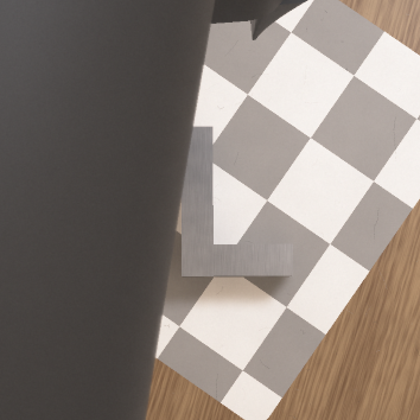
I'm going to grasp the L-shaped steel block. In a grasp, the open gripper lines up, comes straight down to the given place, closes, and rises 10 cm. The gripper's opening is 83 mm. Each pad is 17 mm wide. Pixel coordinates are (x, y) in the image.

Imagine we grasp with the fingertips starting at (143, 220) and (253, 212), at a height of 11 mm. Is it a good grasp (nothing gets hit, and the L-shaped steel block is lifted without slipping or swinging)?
Yes
